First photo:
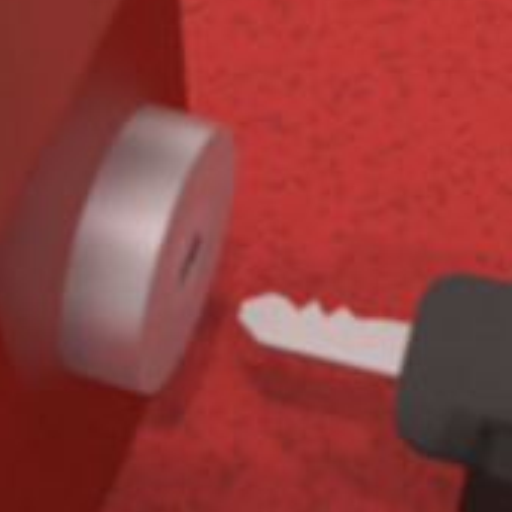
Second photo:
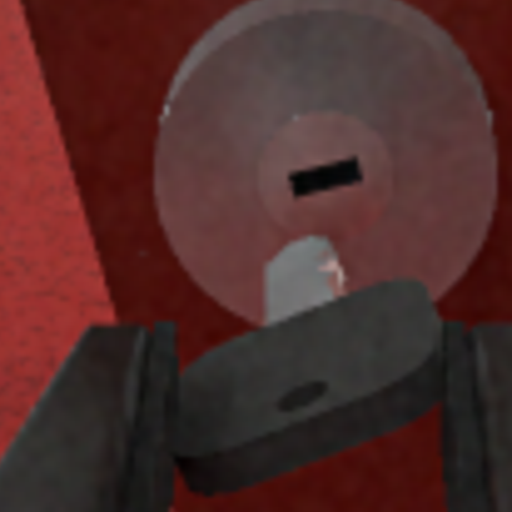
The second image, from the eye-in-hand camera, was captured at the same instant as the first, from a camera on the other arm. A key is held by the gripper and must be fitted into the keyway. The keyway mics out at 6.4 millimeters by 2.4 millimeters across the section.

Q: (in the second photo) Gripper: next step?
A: Swing the key's back end 3° away from the viewer, pivoting on its tip. Twist it 7° clockwise, as seen from its back end. Shift the key 1.6 mm to the right and 4.2 mm toward the viewer. Then slide it straight in.

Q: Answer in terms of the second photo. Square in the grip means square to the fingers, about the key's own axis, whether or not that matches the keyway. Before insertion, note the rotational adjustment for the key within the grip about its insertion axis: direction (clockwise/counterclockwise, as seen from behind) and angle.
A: Clockwise, 22°

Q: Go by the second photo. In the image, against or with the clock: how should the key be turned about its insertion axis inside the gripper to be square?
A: with the clock

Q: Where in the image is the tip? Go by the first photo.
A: [242, 313]

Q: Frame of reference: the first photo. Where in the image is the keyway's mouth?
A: [189, 259]

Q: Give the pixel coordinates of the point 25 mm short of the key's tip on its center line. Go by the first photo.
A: [460, 366]

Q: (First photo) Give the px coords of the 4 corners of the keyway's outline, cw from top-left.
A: [199, 230], [200, 241], [180, 288], [178, 277]

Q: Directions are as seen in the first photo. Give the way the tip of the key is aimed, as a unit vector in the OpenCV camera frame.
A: [-0.96, -0.22, 0.15]

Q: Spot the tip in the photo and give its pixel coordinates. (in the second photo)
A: [305, 251]

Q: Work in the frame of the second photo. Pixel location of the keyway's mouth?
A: [325, 177]

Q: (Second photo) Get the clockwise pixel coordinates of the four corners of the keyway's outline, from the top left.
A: [287, 173], [357, 156], [363, 181], [294, 198]

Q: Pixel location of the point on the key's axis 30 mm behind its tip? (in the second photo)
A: [309, 386]

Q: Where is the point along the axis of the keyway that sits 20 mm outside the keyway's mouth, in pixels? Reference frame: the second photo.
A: [324, 263]

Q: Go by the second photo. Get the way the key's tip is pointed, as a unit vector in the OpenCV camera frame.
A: [-0.02, -0.21, 0.98]

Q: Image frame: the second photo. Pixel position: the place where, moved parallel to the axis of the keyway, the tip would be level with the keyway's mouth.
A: [306, 221]

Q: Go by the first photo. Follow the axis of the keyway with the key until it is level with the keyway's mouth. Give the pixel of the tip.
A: [182, 295]
